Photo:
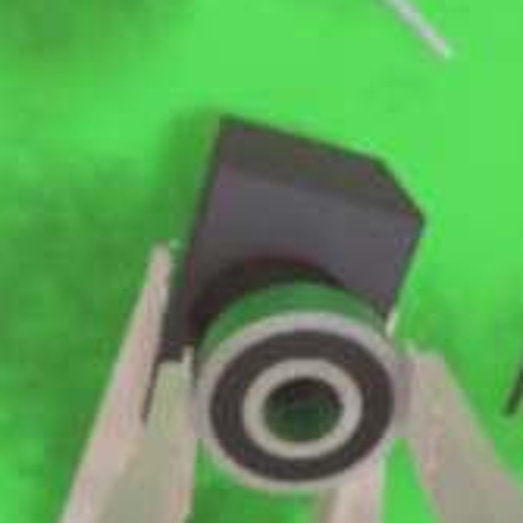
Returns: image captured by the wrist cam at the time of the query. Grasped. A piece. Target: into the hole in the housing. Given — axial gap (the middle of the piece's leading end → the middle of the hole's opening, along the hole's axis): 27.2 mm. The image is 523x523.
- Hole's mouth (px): (273, 334)
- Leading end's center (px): (296, 375)
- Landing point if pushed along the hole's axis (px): (288, 315)
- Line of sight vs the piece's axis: 30 degrees
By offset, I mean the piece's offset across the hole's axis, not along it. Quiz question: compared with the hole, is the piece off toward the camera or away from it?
Toward it
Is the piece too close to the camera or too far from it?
Too close
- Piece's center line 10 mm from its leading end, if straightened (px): (300, 403)
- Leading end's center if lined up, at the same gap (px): (278, 397)
